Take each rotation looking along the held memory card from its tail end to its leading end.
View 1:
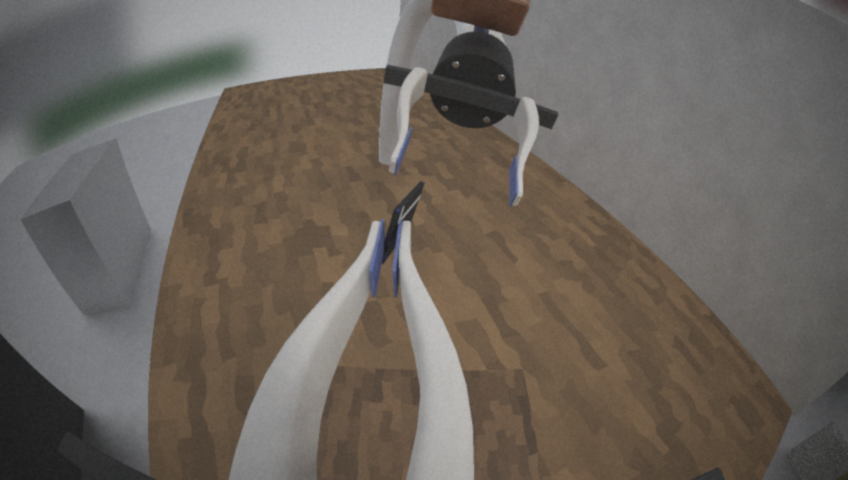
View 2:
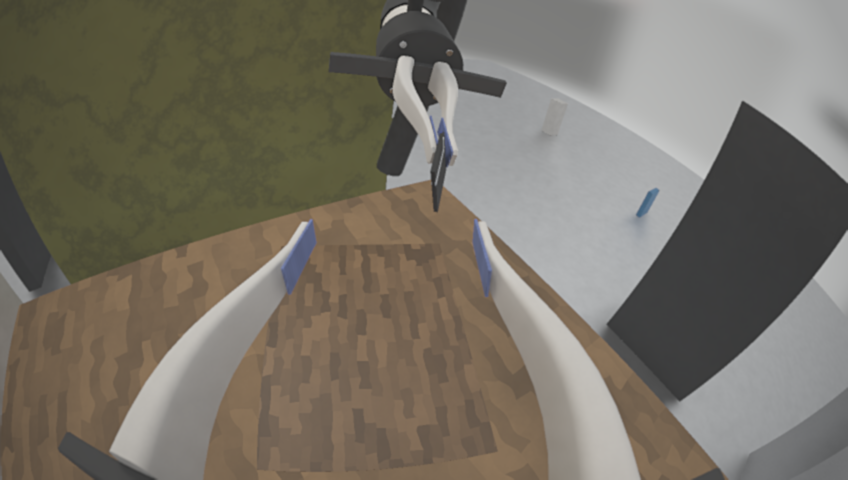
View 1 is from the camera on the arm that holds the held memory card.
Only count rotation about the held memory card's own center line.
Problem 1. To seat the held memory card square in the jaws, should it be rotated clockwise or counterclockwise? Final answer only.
counterclockwise
